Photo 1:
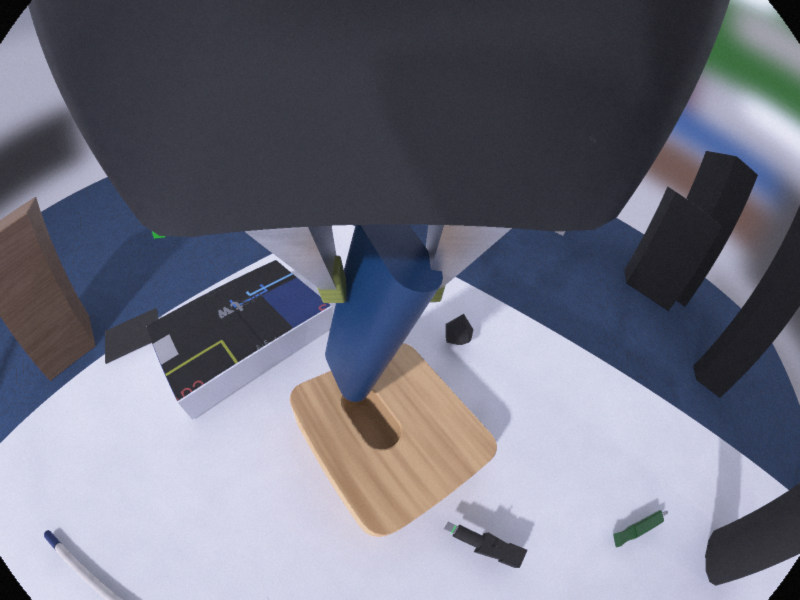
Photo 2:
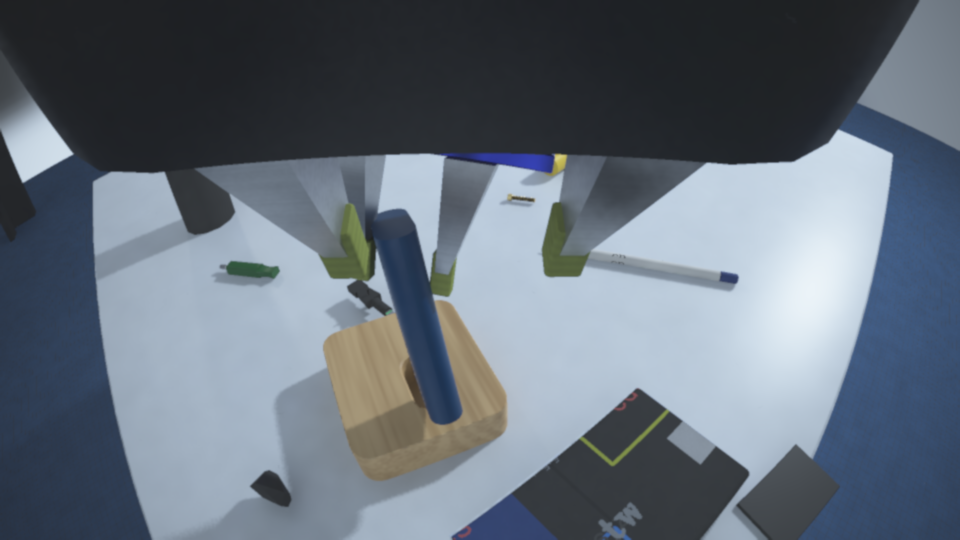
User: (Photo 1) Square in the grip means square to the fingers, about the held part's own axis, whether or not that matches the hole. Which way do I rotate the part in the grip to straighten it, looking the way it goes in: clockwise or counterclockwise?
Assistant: clockwise

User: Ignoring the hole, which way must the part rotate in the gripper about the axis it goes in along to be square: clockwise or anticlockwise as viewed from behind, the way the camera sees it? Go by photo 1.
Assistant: clockwise

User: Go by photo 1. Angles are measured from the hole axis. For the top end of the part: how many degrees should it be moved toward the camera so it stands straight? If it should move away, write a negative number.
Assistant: -10.2°

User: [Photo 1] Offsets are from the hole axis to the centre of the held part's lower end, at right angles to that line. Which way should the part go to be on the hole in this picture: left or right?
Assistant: right

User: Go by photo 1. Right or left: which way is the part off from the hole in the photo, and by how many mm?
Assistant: Left, 13.6 mm

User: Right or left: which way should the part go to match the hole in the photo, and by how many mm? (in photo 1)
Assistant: Right, 13.6 mm

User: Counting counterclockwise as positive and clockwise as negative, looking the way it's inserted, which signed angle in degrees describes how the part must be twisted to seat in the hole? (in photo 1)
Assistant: 4.1°

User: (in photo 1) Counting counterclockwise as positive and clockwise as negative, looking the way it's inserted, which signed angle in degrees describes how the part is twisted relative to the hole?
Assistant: -4.1°

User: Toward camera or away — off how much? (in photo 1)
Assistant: 18.1 mm away from the camera.

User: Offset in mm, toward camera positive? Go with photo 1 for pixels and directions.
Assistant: -18.1 mm

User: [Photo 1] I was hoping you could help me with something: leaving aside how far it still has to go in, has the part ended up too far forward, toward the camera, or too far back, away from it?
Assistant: back

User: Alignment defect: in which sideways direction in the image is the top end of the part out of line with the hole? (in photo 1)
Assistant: Right

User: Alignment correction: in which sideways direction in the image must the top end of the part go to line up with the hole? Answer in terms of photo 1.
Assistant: Left
